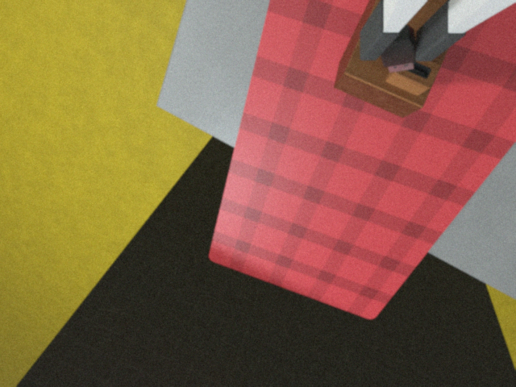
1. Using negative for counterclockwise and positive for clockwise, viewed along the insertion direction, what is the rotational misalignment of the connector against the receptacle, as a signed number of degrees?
-23°
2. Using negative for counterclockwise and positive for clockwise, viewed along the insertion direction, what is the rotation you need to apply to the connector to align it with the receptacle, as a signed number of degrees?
+23°
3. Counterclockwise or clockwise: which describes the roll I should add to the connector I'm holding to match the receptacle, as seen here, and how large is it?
Clockwise, 23°.
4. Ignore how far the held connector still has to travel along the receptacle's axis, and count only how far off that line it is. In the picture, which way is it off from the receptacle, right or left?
left
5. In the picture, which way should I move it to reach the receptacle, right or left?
right
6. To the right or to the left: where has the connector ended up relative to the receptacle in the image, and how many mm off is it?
To the left, 14 mm
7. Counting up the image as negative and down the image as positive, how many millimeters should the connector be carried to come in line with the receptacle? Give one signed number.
-3 mm
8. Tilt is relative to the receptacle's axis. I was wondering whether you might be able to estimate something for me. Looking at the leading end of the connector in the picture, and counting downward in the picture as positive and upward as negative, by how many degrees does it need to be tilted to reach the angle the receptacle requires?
-6°
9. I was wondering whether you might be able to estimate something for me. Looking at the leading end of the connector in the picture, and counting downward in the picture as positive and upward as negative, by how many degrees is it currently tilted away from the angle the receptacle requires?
+6°
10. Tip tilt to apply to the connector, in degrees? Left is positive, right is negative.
+26°
